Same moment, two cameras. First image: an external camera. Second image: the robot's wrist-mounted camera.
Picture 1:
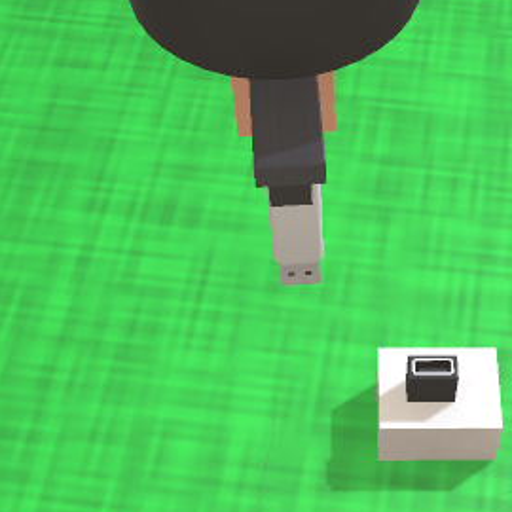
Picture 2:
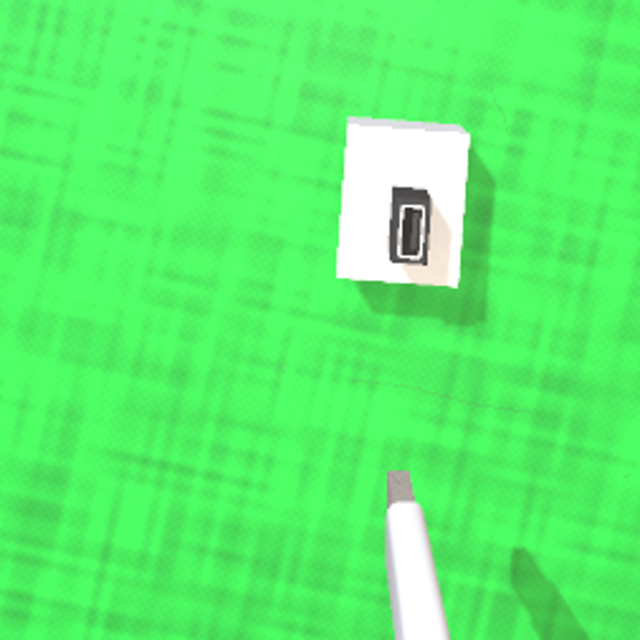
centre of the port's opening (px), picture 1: [433, 366]
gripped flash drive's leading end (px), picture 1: [300, 279]
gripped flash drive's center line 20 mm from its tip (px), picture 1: [297, 236]
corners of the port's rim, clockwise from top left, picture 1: [414, 360], [450, 360], [451, 372], [415, 372]
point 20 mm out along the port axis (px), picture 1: [437, 330]
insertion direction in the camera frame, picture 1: [0.00, 0.46, 0.89]
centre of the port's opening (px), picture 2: [411, 231]
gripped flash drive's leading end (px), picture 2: [398, 499]
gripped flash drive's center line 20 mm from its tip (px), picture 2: [409, 569]
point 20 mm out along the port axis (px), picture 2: [417, 254]
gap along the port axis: 42.9 mm
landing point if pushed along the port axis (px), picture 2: [388, 398]
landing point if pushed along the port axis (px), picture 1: [305, 360]
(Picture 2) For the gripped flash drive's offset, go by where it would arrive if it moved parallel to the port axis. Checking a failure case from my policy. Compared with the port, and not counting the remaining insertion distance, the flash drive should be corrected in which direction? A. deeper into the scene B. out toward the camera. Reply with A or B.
B
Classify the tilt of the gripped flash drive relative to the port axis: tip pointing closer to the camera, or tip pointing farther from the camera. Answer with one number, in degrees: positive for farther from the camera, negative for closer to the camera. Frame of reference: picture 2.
-1
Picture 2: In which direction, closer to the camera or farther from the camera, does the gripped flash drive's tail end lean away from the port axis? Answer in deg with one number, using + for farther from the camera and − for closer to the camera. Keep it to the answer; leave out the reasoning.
1
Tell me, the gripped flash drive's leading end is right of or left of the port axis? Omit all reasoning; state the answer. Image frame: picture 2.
left
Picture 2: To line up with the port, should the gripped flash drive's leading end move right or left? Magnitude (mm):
12.8 mm right
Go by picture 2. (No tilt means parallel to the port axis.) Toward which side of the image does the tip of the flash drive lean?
Left
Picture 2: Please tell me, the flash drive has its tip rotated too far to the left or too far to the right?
Too far to the left.
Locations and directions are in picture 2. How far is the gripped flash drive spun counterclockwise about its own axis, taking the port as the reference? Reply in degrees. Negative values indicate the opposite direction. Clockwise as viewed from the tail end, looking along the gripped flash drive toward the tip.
4
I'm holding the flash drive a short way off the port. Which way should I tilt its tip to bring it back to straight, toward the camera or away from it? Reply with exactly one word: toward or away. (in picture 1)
toward
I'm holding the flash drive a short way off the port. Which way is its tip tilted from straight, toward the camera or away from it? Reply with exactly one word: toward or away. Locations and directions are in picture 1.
away
